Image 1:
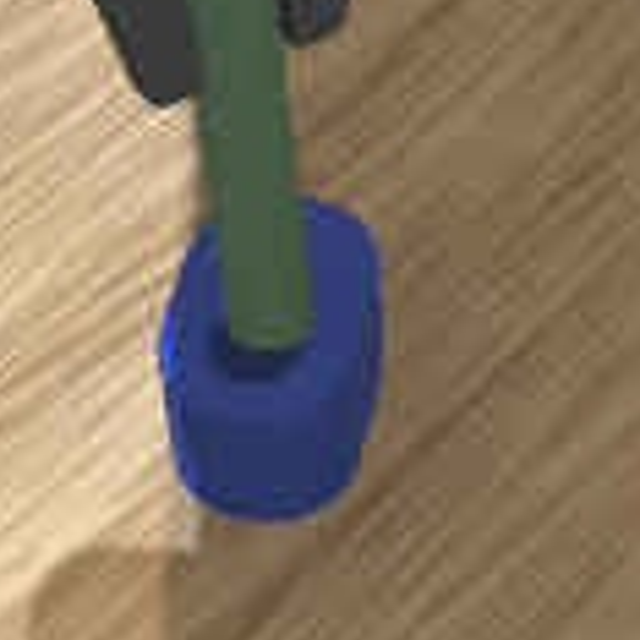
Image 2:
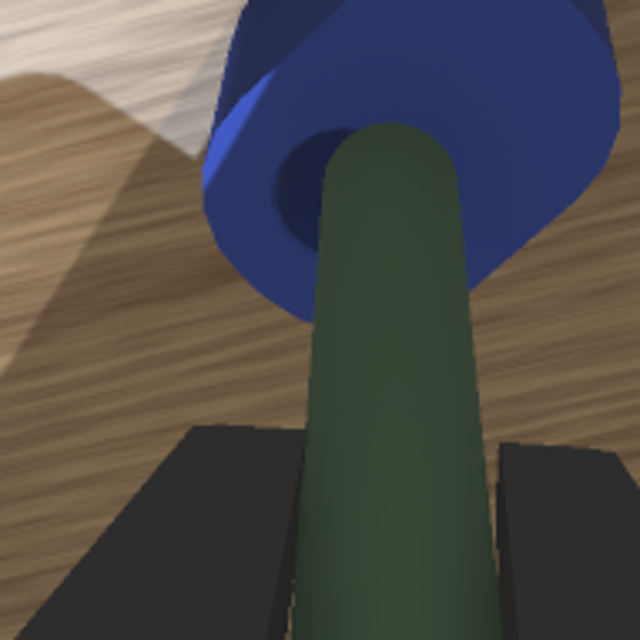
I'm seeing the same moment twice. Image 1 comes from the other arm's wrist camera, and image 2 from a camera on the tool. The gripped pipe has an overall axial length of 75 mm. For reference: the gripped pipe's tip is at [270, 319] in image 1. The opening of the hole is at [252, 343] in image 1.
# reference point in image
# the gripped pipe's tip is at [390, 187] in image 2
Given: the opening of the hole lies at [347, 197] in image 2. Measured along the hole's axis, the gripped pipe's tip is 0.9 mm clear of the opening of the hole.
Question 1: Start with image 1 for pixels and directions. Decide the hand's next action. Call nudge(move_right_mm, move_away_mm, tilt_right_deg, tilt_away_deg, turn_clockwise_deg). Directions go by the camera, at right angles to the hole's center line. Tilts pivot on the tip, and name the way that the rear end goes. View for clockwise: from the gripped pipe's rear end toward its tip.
nudge(-2.6, -2.9, 2, -7, 0)
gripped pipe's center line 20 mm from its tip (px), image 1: [255, 206]
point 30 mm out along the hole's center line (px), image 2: [330, 417]
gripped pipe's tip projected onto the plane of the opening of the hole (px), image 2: [390, 181]
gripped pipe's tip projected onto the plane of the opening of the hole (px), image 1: [271, 323]
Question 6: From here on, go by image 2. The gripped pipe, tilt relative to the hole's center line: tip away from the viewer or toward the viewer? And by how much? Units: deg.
7.6° away
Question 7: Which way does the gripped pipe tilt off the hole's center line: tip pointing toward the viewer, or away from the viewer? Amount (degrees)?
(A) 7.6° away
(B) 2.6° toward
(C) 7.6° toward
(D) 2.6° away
A
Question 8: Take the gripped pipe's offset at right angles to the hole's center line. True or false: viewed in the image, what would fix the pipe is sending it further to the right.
False
